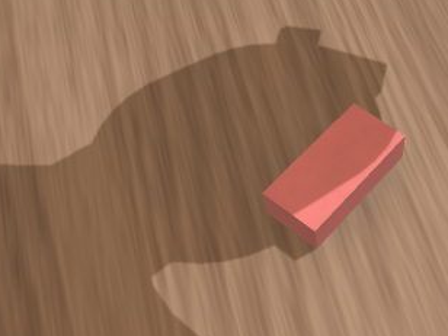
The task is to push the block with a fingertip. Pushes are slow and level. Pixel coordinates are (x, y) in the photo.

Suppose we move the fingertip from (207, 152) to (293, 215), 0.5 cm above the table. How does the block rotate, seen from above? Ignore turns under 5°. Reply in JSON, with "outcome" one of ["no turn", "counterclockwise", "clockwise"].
{"outcome": "counterclockwise"}

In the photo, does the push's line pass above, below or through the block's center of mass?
Below it

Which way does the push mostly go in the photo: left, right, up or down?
right
